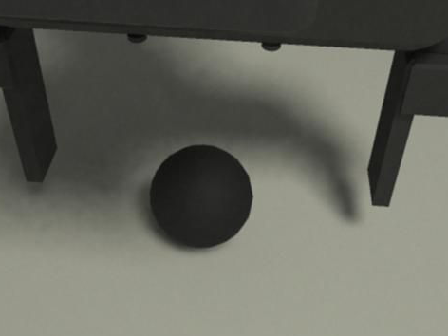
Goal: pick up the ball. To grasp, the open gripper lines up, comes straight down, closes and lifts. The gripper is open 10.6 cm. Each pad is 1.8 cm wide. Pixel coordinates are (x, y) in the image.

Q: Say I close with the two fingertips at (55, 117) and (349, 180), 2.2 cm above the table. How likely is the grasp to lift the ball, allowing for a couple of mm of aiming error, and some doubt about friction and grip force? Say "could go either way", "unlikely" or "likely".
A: unlikely
